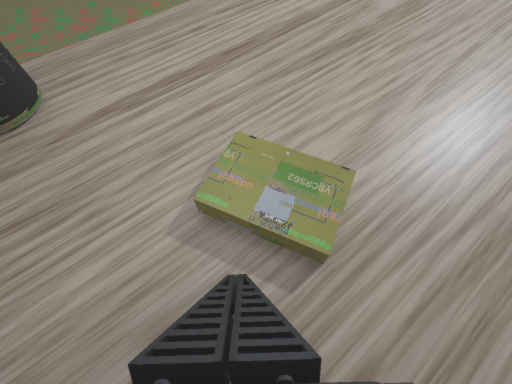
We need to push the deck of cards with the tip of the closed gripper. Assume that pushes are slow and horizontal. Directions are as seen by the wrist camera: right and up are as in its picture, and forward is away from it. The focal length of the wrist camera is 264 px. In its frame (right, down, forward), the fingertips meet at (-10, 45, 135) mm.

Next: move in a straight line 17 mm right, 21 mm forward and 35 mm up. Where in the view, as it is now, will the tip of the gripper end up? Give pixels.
(268, 208)

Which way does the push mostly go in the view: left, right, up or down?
up

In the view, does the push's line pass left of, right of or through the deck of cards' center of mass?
Through it

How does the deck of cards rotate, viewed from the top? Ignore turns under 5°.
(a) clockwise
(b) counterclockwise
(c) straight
c

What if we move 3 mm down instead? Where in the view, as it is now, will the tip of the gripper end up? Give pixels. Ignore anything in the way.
(237, 285)

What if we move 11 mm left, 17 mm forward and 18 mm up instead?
(219, 238)
